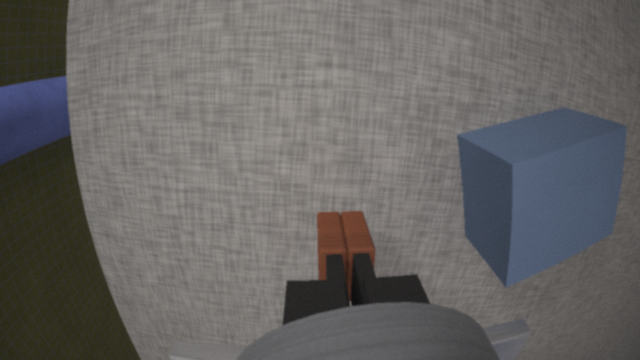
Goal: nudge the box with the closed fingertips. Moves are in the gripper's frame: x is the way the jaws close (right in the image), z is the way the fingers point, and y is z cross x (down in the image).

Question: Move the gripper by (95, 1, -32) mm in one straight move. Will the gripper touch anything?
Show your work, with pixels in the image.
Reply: Path of the gripper's tip: (339, 236) to (569, 259)
Height above the table: 10 mm to 42 mm
After 52 mm, a finger hits the box at (511, 246).
Answer: Yes.

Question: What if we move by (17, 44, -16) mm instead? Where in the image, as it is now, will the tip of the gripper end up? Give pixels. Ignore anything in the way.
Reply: (378, 333)

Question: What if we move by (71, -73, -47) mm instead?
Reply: (609, 70)

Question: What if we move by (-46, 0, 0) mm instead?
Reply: (228, 237)
